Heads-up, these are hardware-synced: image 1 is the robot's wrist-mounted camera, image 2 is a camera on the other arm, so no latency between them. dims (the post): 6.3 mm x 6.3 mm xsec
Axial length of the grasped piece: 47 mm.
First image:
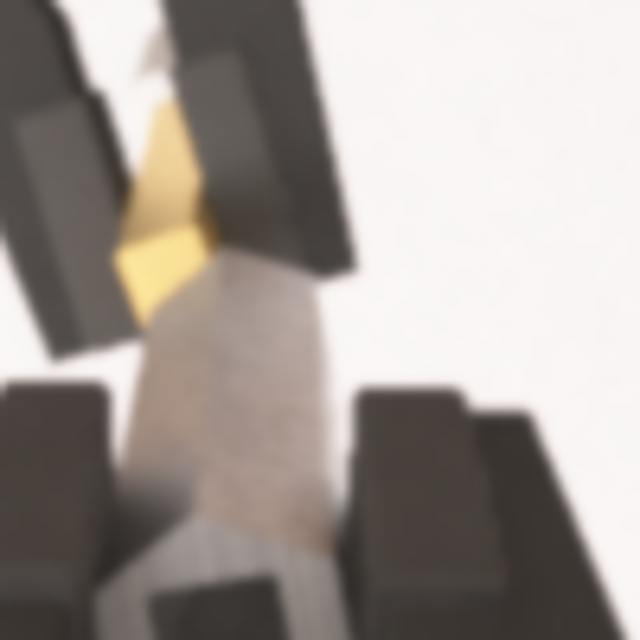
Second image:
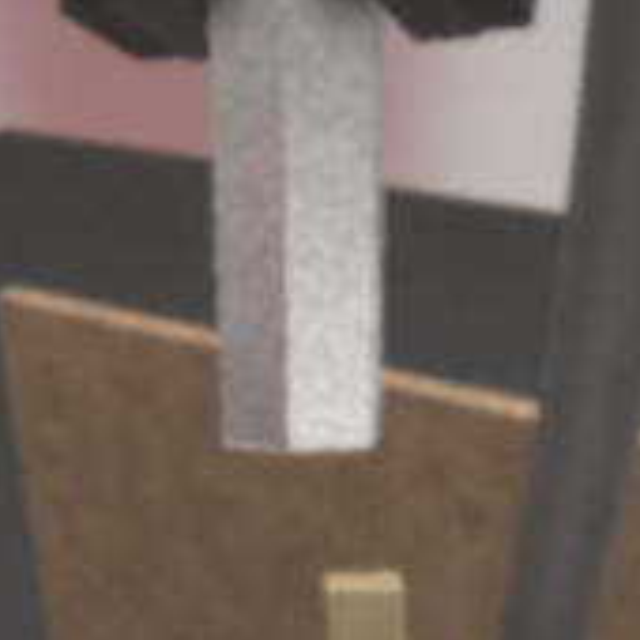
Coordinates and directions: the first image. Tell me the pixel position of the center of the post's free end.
(169, 277)
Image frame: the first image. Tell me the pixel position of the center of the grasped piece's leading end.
(242, 339)
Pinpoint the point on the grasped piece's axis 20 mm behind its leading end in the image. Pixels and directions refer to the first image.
(235, 441)
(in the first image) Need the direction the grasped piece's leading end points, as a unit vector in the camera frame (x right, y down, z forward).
[0.06, -0.38, 0.92]
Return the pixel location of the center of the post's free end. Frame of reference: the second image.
(363, 582)
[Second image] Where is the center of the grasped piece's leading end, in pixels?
(302, 442)
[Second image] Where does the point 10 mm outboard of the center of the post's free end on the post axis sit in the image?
(361, 461)
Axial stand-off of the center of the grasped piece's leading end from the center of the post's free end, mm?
11.3 mm
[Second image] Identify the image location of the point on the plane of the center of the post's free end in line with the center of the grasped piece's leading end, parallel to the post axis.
(307, 575)
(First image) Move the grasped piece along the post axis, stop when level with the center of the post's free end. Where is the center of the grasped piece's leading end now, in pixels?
(242, 294)
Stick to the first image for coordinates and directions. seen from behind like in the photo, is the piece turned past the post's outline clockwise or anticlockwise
clockwise
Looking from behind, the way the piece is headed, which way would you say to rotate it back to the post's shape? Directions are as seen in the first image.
Counterclockwise.
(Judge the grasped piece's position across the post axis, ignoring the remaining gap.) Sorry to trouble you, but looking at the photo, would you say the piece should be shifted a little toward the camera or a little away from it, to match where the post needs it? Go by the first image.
toward
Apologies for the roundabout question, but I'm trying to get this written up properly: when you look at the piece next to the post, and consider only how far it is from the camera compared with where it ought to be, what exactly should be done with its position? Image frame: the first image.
Move it closer to the camera
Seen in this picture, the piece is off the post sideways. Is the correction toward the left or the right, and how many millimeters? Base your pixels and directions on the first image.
Toward the left, 5.6 mm
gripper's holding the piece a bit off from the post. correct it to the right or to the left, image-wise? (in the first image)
to the left
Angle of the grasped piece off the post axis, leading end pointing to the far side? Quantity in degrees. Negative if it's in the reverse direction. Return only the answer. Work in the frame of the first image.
-1
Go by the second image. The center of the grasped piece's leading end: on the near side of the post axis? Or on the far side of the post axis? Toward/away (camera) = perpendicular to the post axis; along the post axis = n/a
far side
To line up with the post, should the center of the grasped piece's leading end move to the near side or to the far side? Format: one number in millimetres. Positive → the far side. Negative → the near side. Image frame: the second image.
-3.0
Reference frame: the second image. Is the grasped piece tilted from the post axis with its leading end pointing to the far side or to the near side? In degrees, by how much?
1° to the near side
